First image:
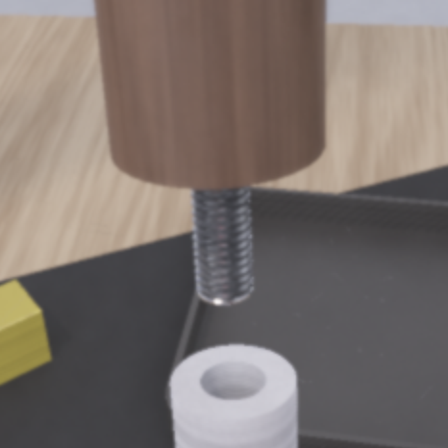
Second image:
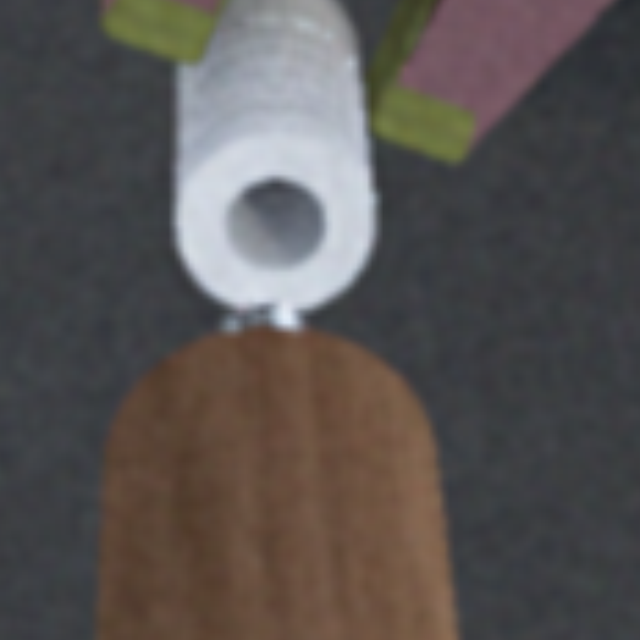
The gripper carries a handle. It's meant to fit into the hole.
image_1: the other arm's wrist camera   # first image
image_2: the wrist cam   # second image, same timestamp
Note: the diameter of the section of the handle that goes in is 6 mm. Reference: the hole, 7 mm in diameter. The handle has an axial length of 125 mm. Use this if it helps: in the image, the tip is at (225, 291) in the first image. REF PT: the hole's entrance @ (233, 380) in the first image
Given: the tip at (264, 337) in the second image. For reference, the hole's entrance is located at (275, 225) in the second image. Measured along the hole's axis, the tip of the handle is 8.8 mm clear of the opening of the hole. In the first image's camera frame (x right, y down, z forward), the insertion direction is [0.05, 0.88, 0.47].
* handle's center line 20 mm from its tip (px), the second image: (270, 507)
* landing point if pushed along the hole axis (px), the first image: (228, 361)
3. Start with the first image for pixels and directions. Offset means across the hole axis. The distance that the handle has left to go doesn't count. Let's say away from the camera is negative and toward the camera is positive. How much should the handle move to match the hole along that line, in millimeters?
+3 mm
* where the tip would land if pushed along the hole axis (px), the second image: (261, 269)
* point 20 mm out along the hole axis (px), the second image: (282, 382)
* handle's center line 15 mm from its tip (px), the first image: (218, 157)
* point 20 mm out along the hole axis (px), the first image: (224, 208)
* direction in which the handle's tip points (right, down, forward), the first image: [0.05, 0.88, 0.47]
